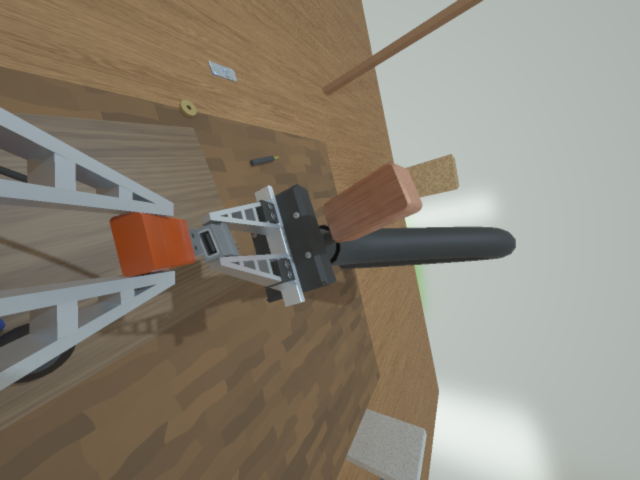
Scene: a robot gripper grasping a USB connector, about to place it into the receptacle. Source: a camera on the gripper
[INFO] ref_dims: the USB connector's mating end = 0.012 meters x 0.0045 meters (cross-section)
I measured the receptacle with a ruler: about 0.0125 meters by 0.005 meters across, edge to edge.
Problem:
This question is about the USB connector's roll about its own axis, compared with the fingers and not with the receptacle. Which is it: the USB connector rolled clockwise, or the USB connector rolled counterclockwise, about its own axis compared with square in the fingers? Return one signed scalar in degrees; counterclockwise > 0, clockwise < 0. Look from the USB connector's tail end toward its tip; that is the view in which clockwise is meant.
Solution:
+12
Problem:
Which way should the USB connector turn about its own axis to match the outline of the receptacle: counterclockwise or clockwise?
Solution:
counterclockwise
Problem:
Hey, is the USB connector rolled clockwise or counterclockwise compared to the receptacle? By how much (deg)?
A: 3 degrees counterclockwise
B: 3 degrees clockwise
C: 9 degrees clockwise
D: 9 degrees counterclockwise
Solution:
C
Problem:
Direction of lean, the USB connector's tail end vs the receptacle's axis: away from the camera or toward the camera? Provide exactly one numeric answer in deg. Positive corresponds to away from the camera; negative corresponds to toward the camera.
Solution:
+2
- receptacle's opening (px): (208, 243)
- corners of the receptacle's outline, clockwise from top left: (198, 233), (208, 230), (217, 252), (208, 256)
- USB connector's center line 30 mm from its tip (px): (148, 243)
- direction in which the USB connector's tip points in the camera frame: [-0.07, 0.01, 1.00]
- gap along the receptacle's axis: 14.2 mm
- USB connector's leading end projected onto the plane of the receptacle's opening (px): (208, 243)
